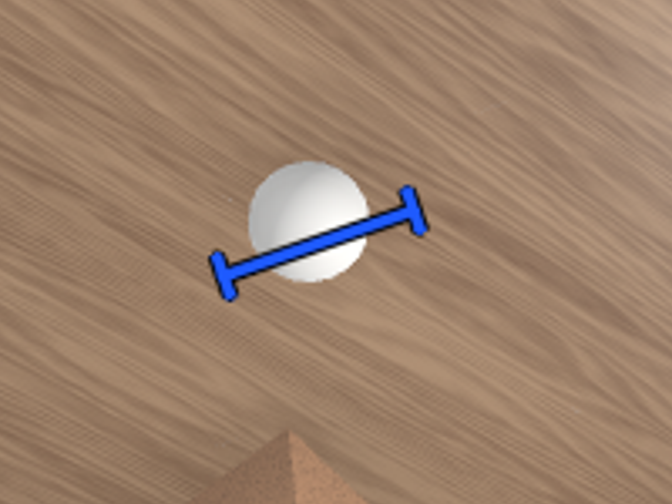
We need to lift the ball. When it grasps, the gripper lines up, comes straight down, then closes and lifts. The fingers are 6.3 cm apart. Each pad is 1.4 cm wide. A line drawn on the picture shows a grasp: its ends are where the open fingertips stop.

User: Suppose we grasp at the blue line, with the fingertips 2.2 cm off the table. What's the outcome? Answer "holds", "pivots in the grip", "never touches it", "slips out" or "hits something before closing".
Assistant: holds
